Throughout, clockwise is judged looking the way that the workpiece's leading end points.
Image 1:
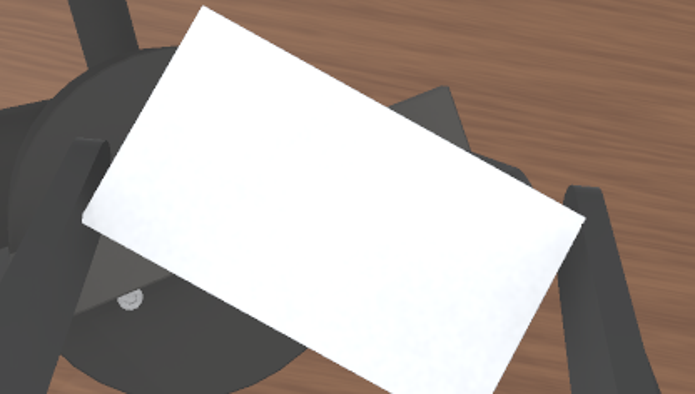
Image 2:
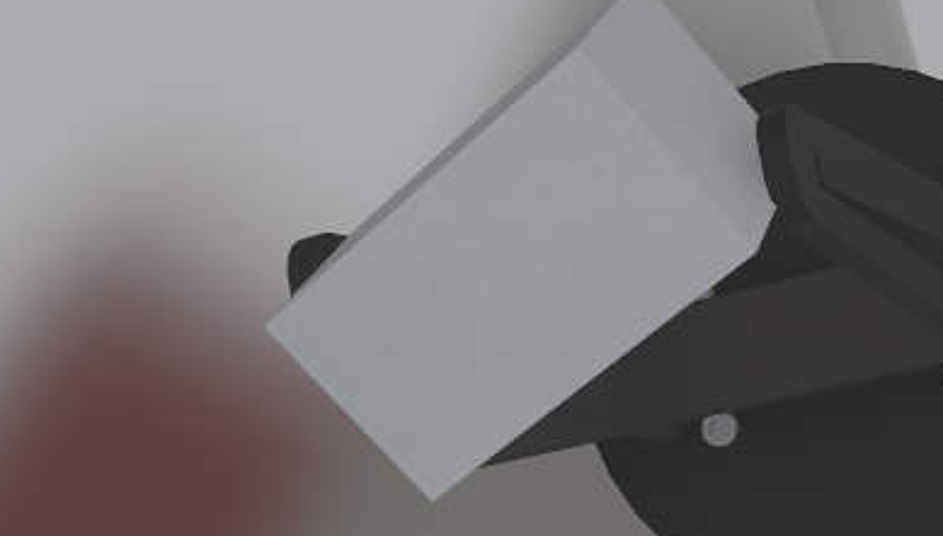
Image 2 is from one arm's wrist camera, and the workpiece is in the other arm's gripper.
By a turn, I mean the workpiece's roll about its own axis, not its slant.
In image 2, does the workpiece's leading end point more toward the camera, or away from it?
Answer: Toward
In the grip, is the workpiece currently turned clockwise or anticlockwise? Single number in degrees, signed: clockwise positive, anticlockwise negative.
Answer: 23
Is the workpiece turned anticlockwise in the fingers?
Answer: No
